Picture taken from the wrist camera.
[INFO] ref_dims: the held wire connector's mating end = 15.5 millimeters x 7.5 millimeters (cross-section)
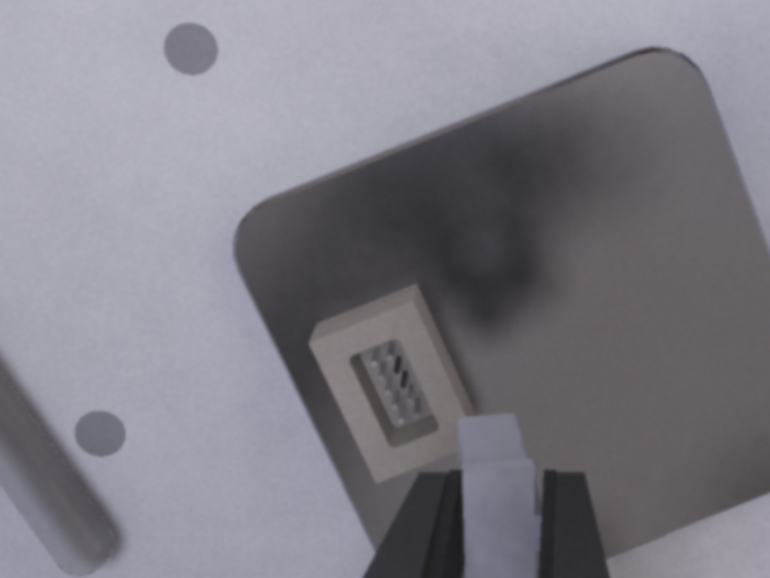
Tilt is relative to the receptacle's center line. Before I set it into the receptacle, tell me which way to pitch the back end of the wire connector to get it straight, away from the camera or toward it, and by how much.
Away from the camera by 2°

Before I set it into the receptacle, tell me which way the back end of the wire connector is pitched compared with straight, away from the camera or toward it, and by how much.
Toward the camera by 2°

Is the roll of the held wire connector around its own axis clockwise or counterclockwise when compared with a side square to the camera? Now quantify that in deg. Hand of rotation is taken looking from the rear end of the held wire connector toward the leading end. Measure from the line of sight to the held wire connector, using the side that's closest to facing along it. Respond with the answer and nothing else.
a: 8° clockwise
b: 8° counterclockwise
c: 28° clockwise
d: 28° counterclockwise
a

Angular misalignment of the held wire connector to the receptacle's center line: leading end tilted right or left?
Left

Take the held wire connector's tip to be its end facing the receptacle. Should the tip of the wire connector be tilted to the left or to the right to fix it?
The tip should be tilted to the right.

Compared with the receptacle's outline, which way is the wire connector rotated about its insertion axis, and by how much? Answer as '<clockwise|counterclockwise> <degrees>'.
clockwise 21

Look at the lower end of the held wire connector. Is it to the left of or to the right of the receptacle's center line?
Right
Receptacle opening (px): (394, 393)
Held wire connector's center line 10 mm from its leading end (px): (494, 511)
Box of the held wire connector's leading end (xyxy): [457, 412, 517, 529]
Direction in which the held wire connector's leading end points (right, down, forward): [-0.16, -0.16, 0.97]
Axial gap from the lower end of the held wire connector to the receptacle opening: 23.3 mm
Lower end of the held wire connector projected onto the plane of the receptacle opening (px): (488, 391)
